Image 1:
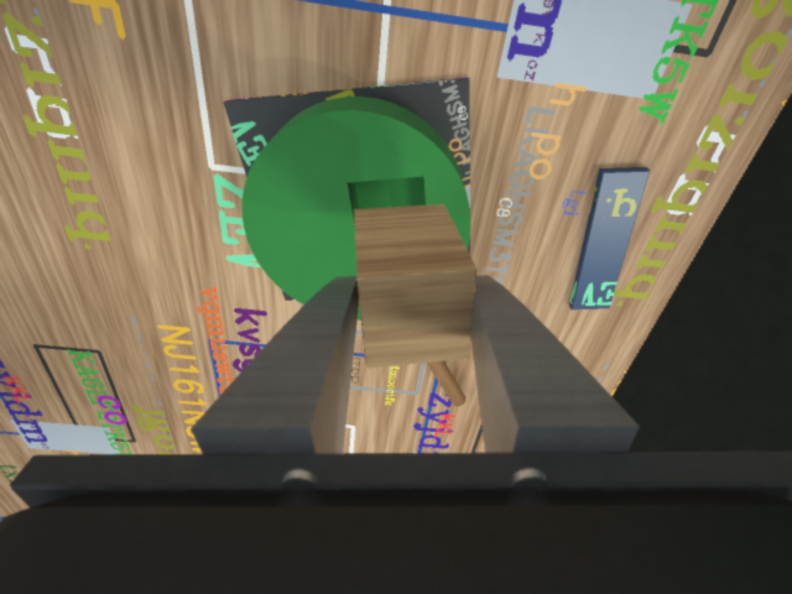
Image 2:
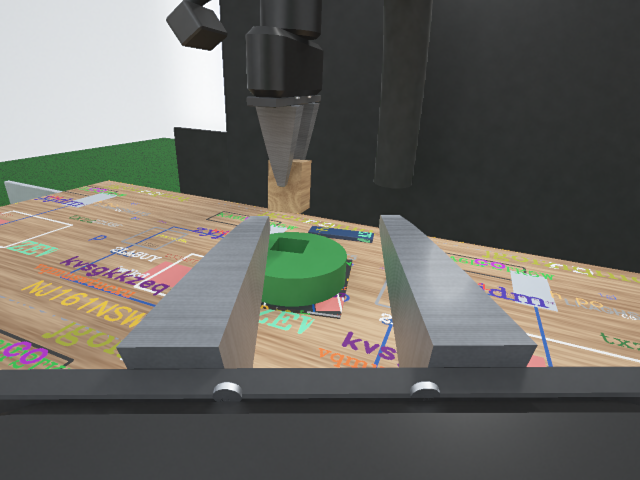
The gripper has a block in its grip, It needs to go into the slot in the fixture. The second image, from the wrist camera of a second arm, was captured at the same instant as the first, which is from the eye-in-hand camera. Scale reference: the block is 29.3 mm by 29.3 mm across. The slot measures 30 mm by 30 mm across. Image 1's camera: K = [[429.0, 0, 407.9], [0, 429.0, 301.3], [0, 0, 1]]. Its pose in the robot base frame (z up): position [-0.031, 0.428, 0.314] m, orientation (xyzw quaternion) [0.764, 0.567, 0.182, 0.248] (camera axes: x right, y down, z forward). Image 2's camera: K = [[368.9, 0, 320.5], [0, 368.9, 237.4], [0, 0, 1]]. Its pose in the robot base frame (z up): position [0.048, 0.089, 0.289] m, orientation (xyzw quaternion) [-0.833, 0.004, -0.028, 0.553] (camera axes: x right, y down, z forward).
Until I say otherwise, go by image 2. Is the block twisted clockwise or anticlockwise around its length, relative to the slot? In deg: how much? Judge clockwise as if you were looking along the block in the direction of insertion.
clockwise, 4 degrees
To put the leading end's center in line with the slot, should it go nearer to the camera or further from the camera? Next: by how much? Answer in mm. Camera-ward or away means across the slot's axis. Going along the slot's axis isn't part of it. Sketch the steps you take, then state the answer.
Image 2: leading end at (289, 209), slot at (290, 245)
Image 1: leading end at (400, 247), slot at (389, 215)
Let g be the gap along the axis, d the offset away from image 2's camera, and s the offset to the right in image 2
s ≈ -1.2 mm
In image 2 it looks 32.2 mm out along the axis: 0.91 g + 0.41 d = 32.2
In image 1 it looks 4.8 mm across the axis (right is positive): 0.9 d + 0.43 s = 4.8
Solving: g = 32.7 mm, d = 5.9 mm
=> nearer, 5.9 mm
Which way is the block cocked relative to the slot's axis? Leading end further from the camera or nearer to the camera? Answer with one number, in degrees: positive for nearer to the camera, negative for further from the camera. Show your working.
If it were straight, the block would be seen about 72° from end-on
It's seen about 79° from end-on
Its back end leans 79 - 72 = 7° further from the camera, so its leading end points nearer to the camera
=> 7
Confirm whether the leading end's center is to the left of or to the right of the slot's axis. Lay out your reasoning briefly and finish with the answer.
Leading end at (289, 209), slot at (290, 245)
Gap along the axis ≈ 32.6 mm
Pushed straight in, it lands at (288, 242)
Its miss has a component of 1.4 px to the left
Scale that way ≈ 1.09 px/mm
Offset = 1.4 / 1.09 = 1.3 mm
=> left
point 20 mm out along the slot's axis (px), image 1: (387, 238)
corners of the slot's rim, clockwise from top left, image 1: (347, 182), (423, 176), (428, 245), (358, 250)
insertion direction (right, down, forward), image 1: [0.00, -0.58, 0.81]
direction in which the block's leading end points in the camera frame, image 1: [-0.12, -0.56, 0.82]
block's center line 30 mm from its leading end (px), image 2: (290, 175)
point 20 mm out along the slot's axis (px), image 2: (290, 224)
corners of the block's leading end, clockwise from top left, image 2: (267, 210), (279, 205), (309, 207), (300, 213)
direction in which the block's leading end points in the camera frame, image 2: [-0.05, 0.96, 0.27]
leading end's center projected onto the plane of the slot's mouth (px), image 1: (402, 208)
